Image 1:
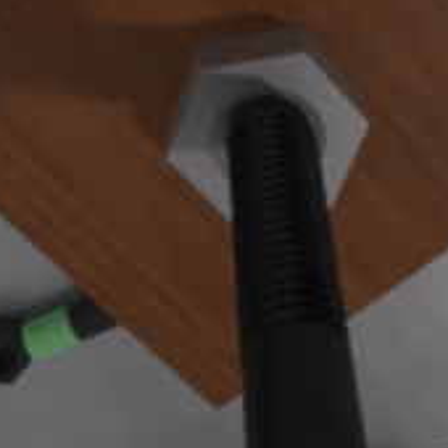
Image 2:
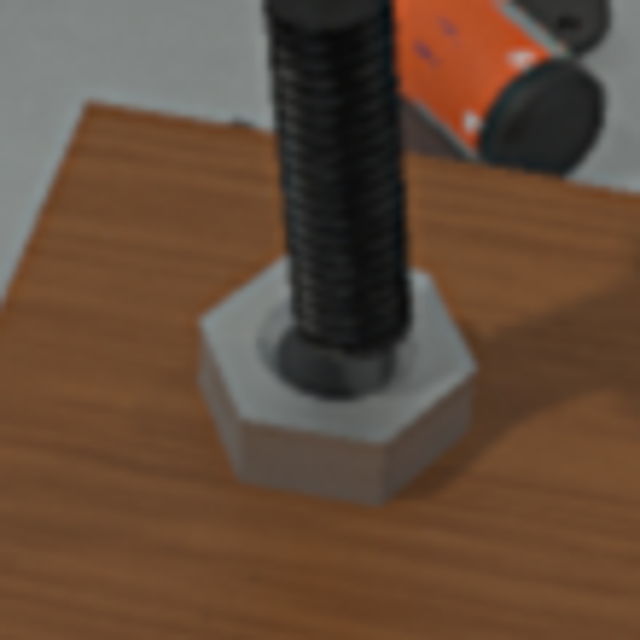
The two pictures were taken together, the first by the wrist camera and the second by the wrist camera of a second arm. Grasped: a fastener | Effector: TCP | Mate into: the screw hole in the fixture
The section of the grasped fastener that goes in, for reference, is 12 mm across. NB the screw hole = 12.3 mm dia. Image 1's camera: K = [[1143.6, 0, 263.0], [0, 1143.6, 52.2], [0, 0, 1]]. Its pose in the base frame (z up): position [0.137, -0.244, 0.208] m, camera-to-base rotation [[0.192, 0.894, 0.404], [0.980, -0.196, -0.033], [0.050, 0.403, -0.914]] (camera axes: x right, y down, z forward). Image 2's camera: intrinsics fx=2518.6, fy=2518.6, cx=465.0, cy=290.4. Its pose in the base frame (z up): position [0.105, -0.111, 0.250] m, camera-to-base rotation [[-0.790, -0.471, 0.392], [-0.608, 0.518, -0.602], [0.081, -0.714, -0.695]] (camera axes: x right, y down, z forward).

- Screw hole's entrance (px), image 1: (267,141)
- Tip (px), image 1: (272,141)
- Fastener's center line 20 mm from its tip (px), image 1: (283,245)
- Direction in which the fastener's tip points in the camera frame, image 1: [-0.06, -0.54, 0.84]
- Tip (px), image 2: (354,325)
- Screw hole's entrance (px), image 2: (337,343)
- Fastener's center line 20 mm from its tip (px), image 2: (341,157)
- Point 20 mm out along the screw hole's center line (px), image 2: (347,194)
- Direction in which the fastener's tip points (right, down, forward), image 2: [0.03, 0.79, 0.61]
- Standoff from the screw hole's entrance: 4.7 mm
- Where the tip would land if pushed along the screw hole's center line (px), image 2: (351,359)
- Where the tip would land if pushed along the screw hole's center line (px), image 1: (270,124)
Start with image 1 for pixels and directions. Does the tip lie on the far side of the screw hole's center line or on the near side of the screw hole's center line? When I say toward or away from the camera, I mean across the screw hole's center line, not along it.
Near side
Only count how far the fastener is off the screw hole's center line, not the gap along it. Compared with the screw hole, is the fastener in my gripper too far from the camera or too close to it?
It's too close to the camera.
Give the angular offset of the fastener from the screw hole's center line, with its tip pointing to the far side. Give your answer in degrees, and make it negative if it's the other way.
-9
